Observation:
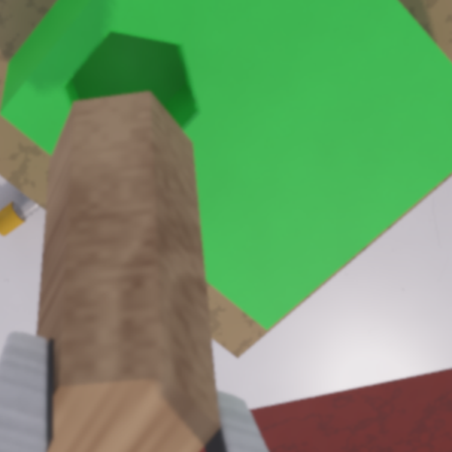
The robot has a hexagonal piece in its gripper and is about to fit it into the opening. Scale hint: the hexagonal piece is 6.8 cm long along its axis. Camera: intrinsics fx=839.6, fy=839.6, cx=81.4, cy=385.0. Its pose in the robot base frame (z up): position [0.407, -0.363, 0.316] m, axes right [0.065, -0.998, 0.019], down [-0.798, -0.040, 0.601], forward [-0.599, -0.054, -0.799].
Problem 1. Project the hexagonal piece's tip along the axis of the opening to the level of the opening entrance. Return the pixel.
[115, 117]
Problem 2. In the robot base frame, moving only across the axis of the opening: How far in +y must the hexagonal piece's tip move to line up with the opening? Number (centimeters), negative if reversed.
-0.32
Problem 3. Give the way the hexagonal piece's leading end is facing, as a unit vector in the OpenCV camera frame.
[0.02, -0.78, 0.62]
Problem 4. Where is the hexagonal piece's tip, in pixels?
[120, 151]
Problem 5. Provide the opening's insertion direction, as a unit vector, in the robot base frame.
[0.00, 0.00, -1.00]
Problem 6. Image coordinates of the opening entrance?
[131, 99]
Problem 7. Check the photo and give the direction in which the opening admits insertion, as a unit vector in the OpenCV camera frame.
[-0.02, -0.60, 0.80]
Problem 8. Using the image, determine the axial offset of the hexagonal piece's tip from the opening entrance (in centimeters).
1.97
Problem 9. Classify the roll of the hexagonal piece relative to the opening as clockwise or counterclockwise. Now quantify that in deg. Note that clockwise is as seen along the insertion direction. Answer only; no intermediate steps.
20° counterclockwise
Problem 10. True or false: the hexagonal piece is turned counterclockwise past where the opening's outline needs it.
True
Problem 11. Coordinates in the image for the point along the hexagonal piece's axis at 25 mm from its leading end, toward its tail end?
[120, 237]
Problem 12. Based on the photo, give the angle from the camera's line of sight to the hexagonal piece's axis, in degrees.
36
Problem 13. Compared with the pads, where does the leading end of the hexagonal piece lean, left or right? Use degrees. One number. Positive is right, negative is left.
-3
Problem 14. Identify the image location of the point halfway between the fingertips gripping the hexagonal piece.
[127, 373]
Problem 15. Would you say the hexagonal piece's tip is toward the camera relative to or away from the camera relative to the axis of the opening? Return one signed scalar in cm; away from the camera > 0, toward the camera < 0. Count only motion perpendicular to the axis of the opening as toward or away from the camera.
0.30
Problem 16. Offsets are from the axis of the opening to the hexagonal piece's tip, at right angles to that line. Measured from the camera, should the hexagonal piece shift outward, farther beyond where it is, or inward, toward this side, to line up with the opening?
Inward
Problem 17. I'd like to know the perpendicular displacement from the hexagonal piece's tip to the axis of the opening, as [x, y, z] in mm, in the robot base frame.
[4.0, -3.2, 0.0]
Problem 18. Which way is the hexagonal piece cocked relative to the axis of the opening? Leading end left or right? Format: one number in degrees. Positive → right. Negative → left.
5
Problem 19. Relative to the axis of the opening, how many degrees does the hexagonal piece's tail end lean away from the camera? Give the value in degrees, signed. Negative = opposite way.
14
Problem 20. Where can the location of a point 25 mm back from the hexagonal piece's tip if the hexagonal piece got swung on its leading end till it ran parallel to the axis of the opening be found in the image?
[128, 206]
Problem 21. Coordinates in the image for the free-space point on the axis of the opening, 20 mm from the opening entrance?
[138, 133]
